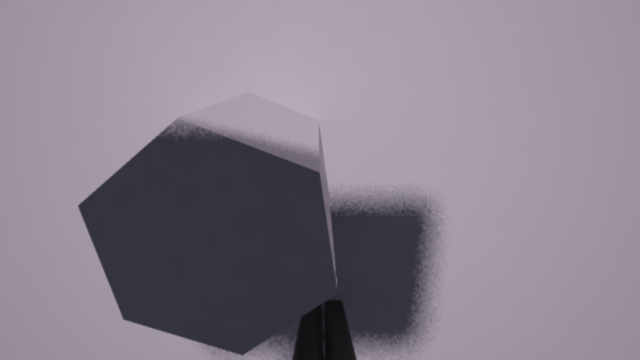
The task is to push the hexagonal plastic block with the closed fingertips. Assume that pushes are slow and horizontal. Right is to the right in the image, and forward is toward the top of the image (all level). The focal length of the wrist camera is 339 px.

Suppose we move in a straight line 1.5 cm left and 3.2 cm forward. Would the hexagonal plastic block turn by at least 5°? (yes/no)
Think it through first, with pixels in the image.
The push goes from (323, 315) to (260, 209).
In the image, it goes mostly up.
The center of mass is at (246, 194). Projected to the push's height, it's at (258, 171).
The push's line passes left of the center of mass.
Pushing up, left of the center of mass, turns it clockwise.
Answer: yes

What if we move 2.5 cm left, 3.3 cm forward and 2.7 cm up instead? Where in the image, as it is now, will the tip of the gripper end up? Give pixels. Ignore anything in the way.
(179, 269)

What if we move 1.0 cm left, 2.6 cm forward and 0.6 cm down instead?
(286, 218)
